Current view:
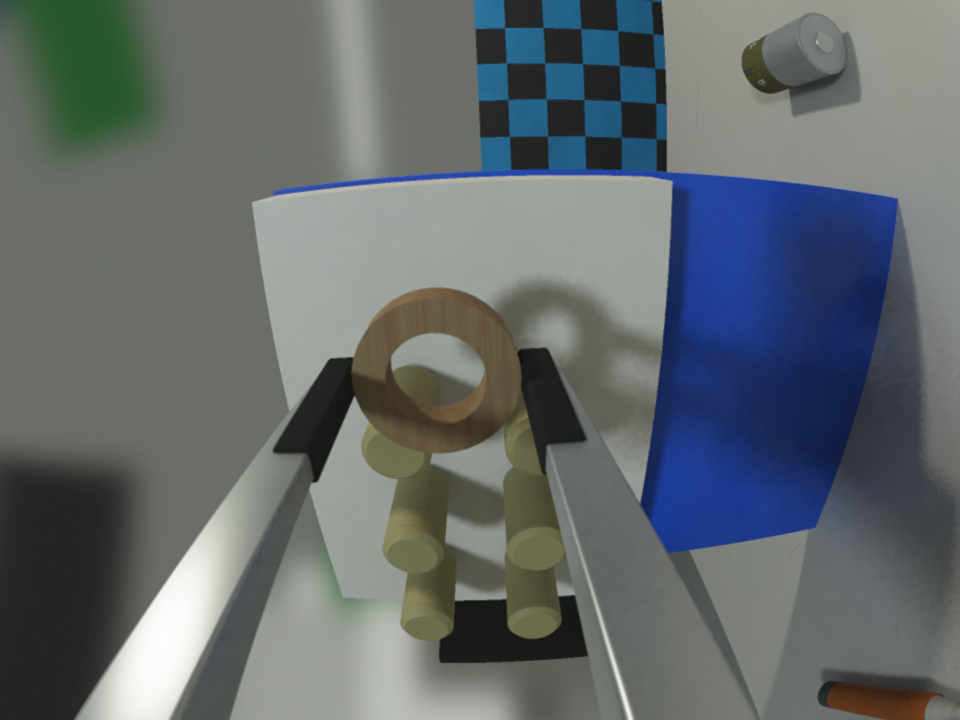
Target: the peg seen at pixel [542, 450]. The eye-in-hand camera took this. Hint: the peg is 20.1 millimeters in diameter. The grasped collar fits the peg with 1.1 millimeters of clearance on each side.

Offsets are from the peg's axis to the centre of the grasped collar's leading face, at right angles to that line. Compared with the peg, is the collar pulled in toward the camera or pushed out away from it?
Pulled in
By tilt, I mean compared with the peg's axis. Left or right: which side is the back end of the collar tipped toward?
Right
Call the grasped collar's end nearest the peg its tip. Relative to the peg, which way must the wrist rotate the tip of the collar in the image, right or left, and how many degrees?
Right, 2 degrees
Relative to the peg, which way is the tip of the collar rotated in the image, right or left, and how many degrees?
Left, 2 degrees
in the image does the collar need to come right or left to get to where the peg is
right
